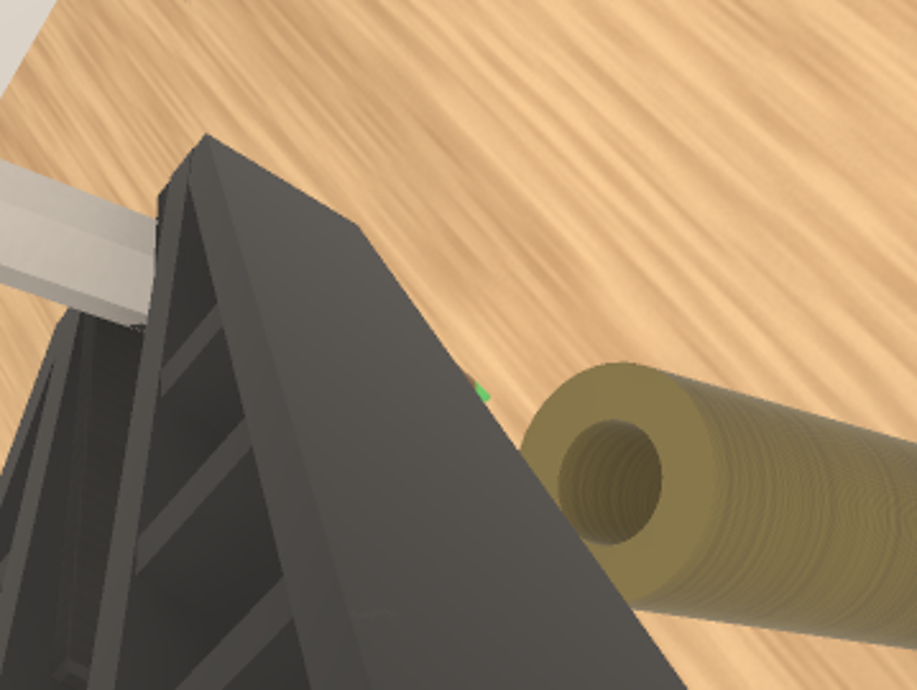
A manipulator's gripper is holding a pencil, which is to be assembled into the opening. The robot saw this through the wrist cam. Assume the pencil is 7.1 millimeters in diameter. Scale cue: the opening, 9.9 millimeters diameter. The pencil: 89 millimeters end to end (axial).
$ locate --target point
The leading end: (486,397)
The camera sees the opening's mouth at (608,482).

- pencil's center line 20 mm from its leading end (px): (300,330)
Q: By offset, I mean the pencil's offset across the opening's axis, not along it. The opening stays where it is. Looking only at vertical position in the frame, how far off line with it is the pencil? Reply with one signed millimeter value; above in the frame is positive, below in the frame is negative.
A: +4 mm
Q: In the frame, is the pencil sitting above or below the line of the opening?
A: Above
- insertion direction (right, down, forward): [0.75, 0.18, 0.64]
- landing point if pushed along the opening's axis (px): (583,421)
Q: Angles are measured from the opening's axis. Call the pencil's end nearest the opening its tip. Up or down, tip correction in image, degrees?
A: Up 4.1°
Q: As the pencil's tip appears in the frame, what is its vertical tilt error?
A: Tip tilted down
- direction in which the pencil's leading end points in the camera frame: [0.73, 0.25, 0.63]
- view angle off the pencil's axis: 41.9 deg
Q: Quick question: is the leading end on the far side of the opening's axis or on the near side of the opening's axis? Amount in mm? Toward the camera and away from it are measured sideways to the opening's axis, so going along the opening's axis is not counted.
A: far side, 4 mm
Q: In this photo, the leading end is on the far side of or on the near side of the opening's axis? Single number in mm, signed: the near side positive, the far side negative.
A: -4
